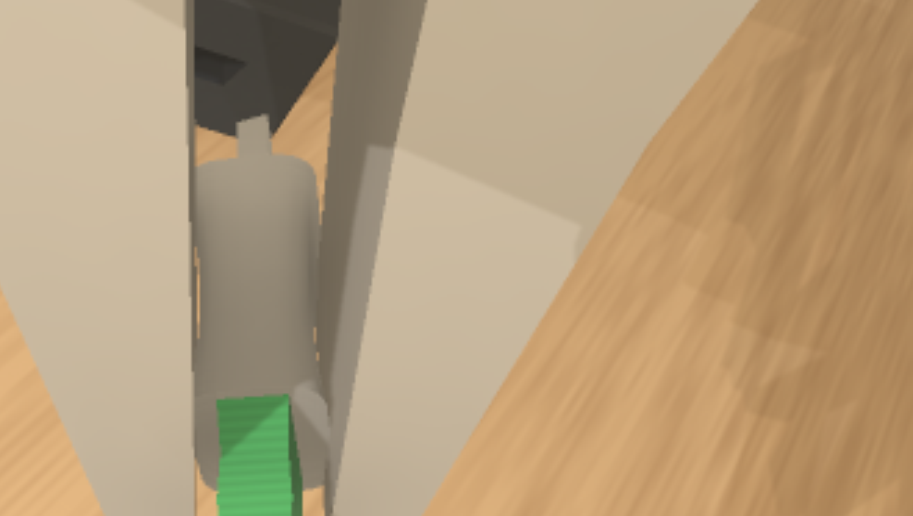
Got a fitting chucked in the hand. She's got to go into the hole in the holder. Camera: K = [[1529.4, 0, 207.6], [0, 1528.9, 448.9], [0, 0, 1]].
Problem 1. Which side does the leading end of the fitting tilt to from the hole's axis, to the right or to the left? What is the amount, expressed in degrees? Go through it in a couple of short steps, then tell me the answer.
Leading end at (255, 139)
20 mm back along its center line: (261, 420)
If it were straight, that would be at (261, 420)
The difference has a component of 0.0 px to the right
At about 18.71 px/mm, that's 0.0 / 18.71 = 0.0 mm
Its rear end leans asin(0.0 / 20) = 0° that way
=> 0°
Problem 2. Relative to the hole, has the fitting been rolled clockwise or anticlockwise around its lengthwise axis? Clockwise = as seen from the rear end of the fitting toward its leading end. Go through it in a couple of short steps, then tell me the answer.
Across its leading end, its midline runs from (239, 140) to (270, 137)
Matched to the hole, that would run from (248, 148) to (262, 129)
So it's rolled about 59° clockwise
=> Clockwise
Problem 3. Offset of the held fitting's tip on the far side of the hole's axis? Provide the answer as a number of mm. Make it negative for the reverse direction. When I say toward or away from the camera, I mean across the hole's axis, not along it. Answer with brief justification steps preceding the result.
Leading end at (255, 139), hole at (204, 64)
Gap along the axis ≈ 6.2 mm
Pushed straight in, it lands at (253, 64)
Its miss has a component of 0.7 px further from the camera
Scale that way ≈ 11.73 px/mm
Offset = 0.7 / 11.73 = 0.1 mm
=> 0.1
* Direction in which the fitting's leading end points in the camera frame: [0.00, -0.86, 0.51]
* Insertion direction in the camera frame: [0.00, -0.86, 0.51]
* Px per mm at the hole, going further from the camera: 11.7
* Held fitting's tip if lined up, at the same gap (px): (203, 139)
